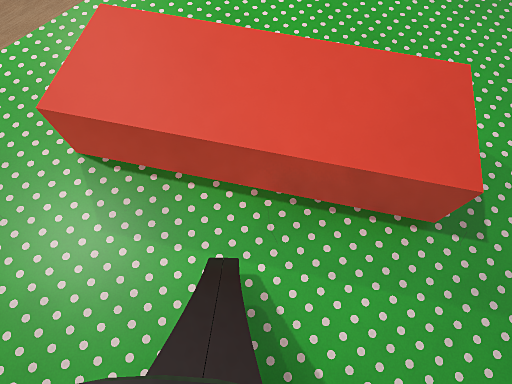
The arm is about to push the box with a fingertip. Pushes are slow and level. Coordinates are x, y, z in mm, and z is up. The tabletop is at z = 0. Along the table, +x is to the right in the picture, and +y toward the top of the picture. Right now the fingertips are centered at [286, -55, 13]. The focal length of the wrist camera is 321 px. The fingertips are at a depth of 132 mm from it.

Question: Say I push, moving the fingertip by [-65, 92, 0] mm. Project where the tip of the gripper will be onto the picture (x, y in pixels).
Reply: [107, 86]

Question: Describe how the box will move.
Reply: It slides, and turns clockwise by about 20° (seen from above).
